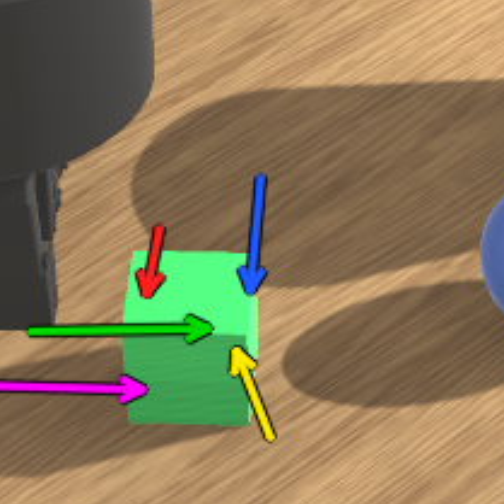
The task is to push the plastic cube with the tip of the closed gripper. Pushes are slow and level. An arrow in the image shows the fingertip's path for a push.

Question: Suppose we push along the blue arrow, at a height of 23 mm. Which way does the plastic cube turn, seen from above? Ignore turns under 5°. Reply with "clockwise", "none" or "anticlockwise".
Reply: clockwise
